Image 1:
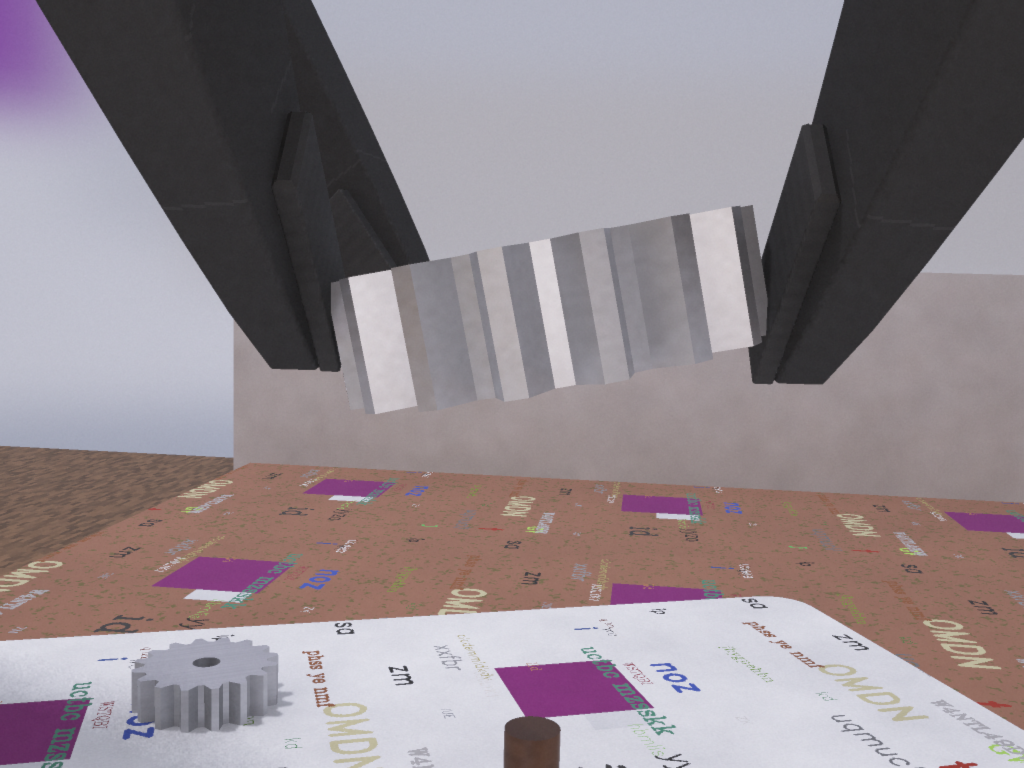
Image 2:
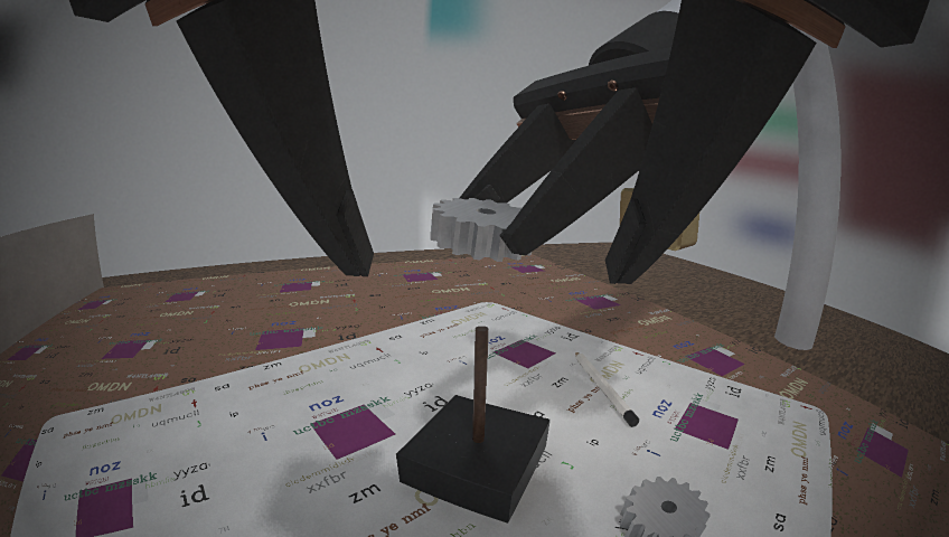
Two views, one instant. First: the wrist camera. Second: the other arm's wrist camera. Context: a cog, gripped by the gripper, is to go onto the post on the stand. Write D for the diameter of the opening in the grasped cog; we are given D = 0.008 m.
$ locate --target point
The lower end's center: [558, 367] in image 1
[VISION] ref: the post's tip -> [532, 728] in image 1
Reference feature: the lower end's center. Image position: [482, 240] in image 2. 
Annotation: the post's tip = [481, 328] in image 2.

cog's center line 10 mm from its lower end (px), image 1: [540, 268]
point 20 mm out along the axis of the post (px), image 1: [538, 538]
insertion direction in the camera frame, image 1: [-0.03, 0.99, 0.10]
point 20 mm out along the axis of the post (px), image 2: [483, 283]
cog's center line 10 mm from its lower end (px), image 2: [485, 216]
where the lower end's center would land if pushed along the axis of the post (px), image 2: [479, 327]
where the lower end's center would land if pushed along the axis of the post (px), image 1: [547, 727]
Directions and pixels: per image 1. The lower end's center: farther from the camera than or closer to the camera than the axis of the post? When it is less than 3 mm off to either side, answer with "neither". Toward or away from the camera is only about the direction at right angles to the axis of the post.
neither
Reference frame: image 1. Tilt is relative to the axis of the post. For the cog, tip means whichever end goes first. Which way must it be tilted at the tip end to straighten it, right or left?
left
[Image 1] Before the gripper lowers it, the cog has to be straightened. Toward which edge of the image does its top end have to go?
Right
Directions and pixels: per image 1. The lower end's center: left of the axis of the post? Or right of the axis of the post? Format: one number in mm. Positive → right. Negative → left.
1.5
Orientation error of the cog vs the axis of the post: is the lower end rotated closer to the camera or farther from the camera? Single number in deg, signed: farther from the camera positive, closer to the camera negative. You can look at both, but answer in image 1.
1
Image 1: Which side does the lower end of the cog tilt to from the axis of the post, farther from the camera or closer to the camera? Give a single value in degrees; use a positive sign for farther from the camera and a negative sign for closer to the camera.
1
